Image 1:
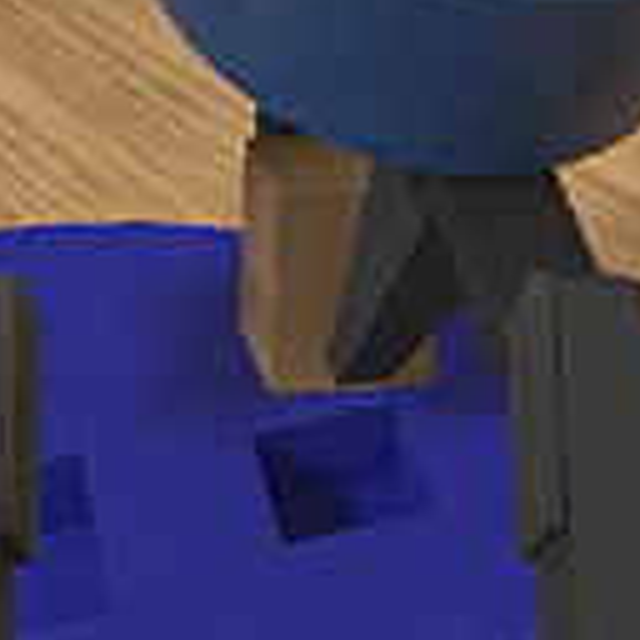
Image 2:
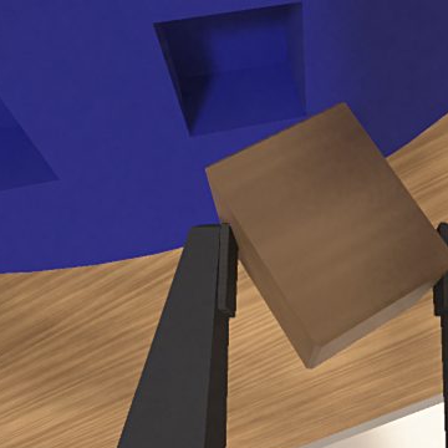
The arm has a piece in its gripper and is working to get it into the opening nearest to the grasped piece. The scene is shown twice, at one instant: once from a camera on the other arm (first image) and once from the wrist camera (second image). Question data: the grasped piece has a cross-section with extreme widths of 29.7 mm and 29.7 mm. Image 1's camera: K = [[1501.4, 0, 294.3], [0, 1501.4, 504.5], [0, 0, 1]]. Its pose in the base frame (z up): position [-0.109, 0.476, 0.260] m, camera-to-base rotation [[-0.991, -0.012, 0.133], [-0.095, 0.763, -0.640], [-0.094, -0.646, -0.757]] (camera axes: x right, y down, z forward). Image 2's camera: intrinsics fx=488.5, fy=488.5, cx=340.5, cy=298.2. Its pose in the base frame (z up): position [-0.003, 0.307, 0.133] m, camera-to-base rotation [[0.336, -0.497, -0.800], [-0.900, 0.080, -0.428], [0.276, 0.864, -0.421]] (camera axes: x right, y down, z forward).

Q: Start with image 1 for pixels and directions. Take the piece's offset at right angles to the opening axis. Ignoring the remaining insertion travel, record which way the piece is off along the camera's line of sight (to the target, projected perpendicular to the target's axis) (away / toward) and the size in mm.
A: Away, 2.0 mm

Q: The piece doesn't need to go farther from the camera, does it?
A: No, it doesn't.

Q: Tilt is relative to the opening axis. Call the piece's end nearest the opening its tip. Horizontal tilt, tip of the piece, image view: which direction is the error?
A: Left

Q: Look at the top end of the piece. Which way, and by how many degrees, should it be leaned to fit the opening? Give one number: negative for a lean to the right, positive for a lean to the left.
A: +8.4°

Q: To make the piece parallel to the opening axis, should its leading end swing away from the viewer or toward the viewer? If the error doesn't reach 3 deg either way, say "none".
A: Away

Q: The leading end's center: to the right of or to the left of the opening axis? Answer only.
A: Right
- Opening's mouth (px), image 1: (340, 471)
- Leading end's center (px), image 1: (331, 359)
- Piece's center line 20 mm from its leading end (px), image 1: (337, 258)
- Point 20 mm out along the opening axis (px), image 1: (332, 402)
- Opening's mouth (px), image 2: (240, 76)
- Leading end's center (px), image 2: (276, 172)
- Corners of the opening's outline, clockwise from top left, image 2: (152, 23), (302, 1), (306, 115), (190, 137)
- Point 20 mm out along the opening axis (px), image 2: (257, 137)
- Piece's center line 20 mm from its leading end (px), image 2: (326, 248)
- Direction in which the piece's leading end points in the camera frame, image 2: [-0.54, -0.83, 0.17]
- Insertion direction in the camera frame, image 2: [-0.28, -0.86, 0.42]
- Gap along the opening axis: 29.7 mm
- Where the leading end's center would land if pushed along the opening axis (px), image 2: (248, 78)
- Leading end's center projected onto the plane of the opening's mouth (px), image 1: (342, 463)
